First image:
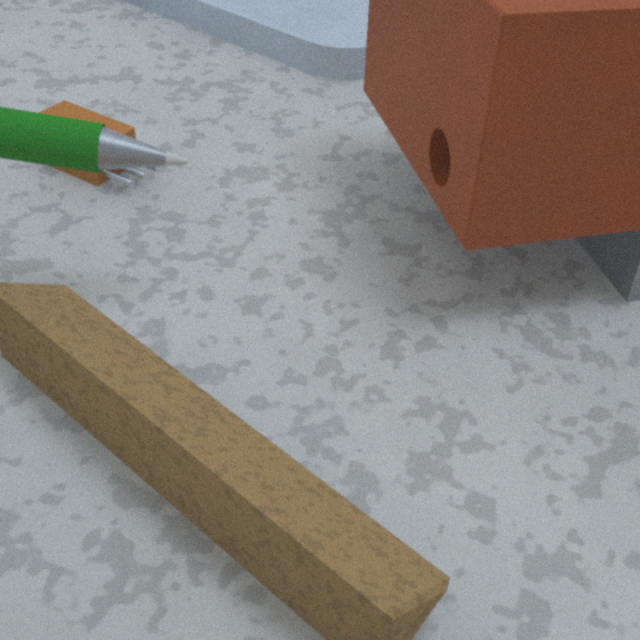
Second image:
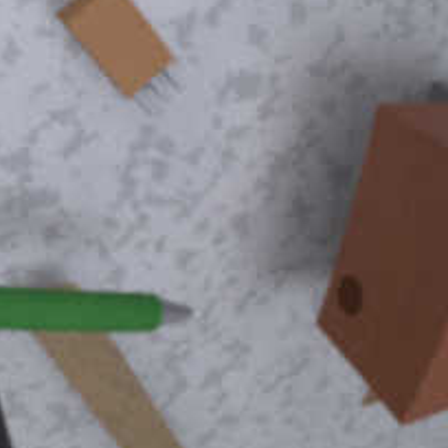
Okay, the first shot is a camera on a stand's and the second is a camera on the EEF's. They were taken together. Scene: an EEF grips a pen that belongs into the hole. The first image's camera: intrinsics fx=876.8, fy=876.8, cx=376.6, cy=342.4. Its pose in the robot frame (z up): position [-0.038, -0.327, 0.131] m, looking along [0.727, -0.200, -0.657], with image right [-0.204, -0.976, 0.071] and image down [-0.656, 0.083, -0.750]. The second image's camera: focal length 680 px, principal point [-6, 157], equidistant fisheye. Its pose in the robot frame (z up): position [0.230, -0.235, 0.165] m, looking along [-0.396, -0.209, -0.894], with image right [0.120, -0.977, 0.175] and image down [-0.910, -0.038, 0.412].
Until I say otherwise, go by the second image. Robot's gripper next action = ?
Tilt the pen's tail end 6° down in the image and 15° farther from the camera, pivoting on its leading end. Shift the pen 2.2 mm down in the image and 4.4 mm farther from the camera. Then slide it straight in.
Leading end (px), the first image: [187, 161]
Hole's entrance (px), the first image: [439, 157]
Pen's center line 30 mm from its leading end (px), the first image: [39, 138]
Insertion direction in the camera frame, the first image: [0.95, -0.14, 0.27]
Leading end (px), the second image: [201, 313]
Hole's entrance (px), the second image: [349, 296]
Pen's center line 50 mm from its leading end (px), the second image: [39, 309]
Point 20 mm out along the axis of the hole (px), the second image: [299, 305]
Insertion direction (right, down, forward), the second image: [0.98, -0.04, 0.17]
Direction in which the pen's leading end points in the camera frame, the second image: [0.91, 0.13, 0.39]
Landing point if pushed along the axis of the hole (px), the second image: [357, 287]
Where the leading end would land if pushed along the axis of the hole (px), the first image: [433, 140]
